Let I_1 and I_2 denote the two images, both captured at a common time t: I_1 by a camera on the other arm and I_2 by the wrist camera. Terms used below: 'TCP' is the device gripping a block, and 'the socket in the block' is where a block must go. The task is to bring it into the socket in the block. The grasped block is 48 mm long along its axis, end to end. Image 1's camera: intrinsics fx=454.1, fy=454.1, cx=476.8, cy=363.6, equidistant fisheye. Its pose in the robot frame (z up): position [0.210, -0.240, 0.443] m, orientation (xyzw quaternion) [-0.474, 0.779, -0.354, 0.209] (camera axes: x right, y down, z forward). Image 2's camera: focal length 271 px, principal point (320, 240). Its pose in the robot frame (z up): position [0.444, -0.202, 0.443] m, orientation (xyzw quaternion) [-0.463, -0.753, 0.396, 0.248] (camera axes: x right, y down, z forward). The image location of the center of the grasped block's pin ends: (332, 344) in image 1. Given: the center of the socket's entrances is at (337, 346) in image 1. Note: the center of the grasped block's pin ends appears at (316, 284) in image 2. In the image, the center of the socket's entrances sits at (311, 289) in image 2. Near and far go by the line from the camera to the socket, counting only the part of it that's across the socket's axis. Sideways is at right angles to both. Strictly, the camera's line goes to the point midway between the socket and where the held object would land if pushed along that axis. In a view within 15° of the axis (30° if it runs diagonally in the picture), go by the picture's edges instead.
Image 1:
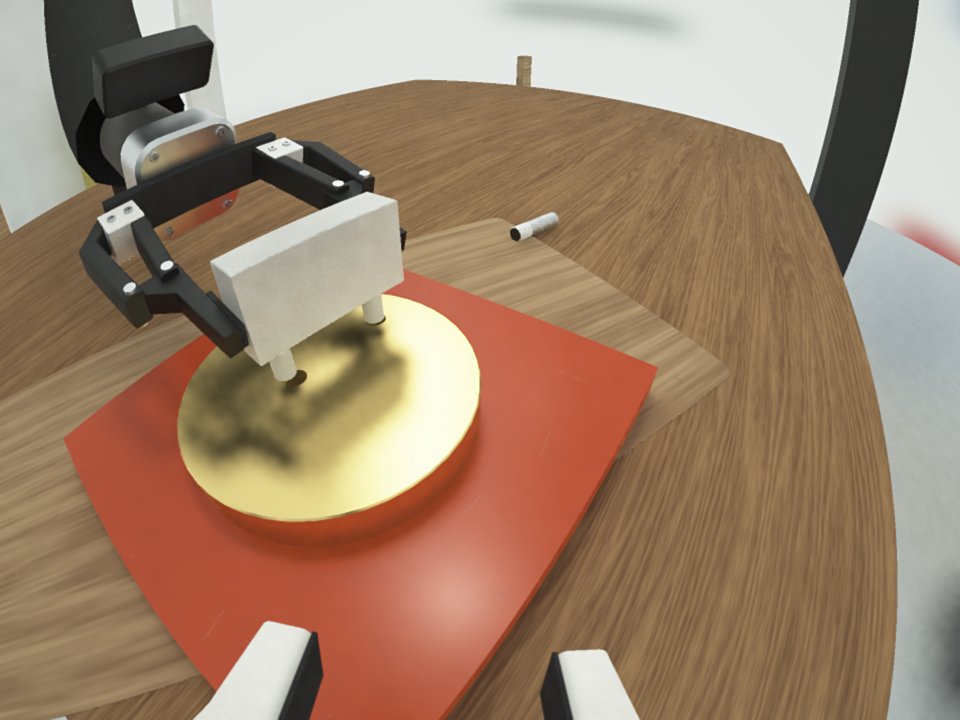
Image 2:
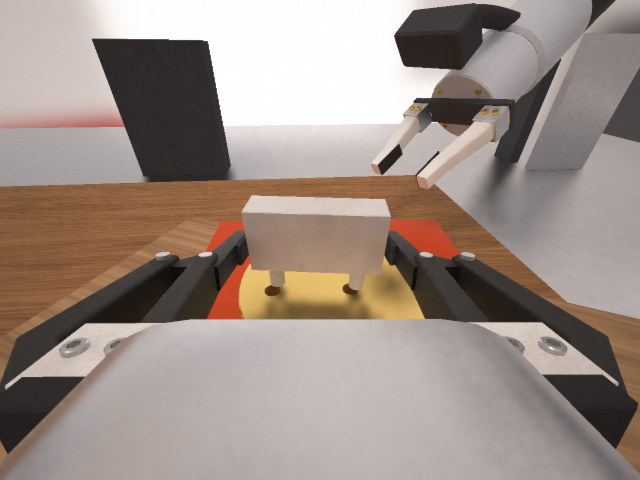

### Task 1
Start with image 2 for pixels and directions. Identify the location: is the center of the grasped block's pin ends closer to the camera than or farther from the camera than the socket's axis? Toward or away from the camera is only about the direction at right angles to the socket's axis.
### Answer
farther
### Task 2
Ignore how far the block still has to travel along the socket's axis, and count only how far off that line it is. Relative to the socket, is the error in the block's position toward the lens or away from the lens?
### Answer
Away from the lens
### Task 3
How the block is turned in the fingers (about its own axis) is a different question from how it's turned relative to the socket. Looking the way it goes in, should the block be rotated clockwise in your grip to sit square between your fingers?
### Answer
No
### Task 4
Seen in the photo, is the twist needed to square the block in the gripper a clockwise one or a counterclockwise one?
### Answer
It's a counterclockwise twist.
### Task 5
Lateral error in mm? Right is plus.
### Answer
2.9 mm
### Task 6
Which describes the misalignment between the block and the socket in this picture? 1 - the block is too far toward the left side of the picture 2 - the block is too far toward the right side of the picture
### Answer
2
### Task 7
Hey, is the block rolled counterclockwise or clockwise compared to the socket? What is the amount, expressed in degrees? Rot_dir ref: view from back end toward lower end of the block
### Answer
5° clockwise
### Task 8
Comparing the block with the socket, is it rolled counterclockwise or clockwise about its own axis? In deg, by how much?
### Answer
5° clockwise
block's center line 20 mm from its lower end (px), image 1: (321, 300)
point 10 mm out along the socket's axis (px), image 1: (332, 325)
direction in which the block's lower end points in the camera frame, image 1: [-0.01, 0.75, 0.66]
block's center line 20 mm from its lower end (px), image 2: (316, 255)
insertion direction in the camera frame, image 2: [-0.01, 0.83, 0.56]
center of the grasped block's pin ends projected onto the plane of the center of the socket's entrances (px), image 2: (316, 288)
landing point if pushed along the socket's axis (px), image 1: (333, 351)
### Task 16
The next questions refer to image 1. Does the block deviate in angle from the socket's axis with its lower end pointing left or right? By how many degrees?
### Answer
0°
